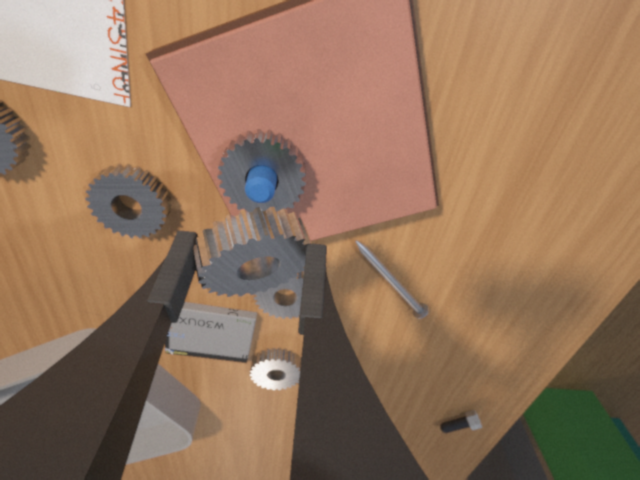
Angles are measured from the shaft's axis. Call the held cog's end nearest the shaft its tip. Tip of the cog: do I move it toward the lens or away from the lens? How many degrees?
Away from the lens, 17.9°
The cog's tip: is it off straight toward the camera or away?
Toward, by 17.9°.
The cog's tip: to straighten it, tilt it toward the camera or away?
Away, by 17.9°.
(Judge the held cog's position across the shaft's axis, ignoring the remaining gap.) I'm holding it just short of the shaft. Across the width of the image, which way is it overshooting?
To the right.
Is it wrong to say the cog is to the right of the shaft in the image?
No
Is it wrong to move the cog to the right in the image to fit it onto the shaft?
Yes
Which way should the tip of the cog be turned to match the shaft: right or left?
Right
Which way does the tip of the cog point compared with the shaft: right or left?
Left
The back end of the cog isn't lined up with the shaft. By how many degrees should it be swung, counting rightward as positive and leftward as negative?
-23.0°
